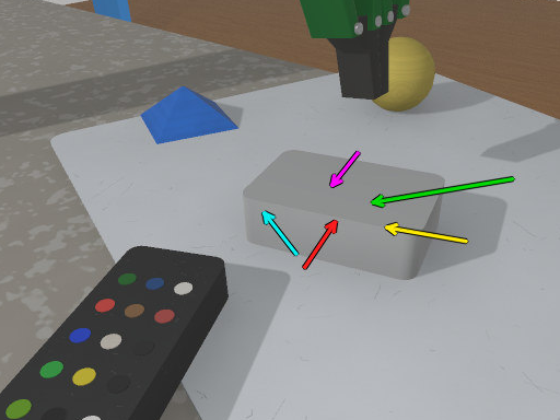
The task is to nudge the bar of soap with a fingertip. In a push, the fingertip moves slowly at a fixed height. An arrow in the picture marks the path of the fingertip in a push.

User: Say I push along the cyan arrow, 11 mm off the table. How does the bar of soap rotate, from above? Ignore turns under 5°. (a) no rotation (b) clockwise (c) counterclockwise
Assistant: b
